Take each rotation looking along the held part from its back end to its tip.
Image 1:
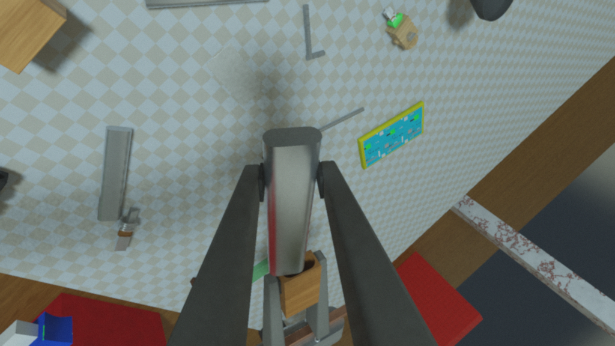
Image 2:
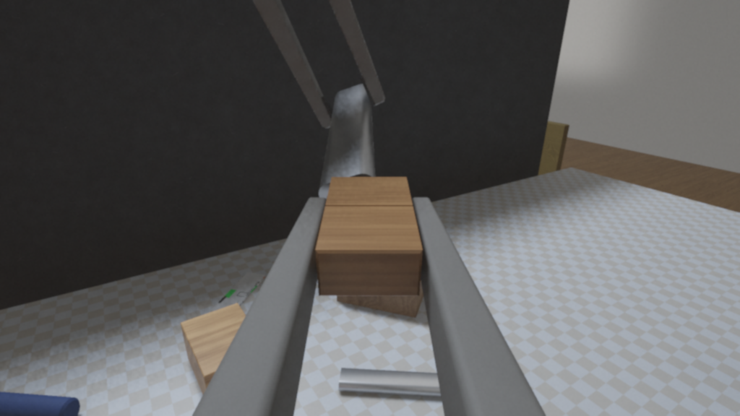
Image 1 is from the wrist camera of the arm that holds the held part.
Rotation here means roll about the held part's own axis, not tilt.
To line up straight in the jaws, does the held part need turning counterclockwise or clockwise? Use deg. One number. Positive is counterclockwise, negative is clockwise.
-6
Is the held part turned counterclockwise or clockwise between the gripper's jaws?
counterclockwise
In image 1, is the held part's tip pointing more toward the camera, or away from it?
away
